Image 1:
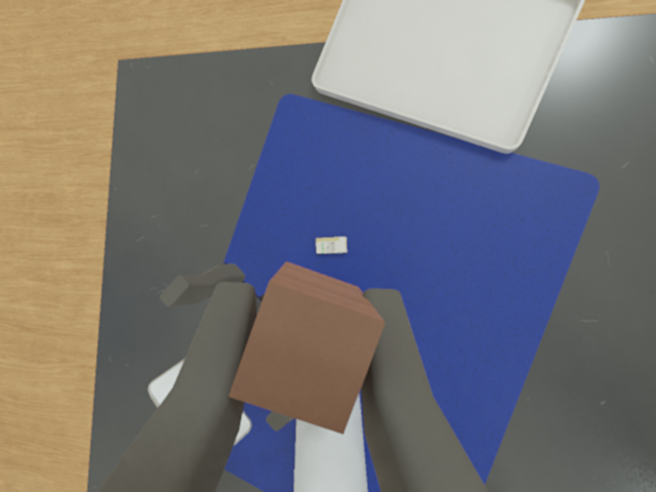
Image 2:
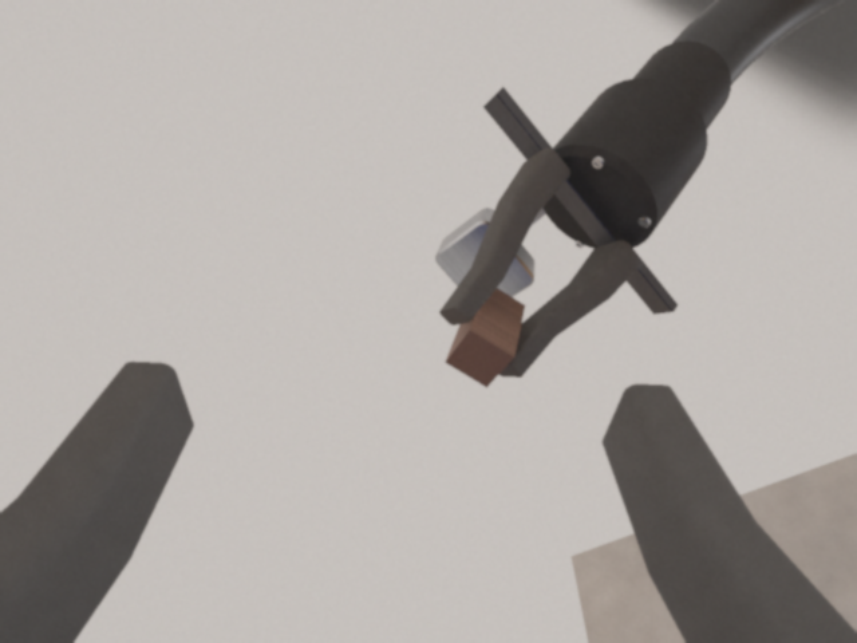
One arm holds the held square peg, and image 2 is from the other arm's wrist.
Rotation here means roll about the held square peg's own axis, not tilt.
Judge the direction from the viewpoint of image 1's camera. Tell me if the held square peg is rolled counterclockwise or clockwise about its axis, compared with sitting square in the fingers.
clockwise
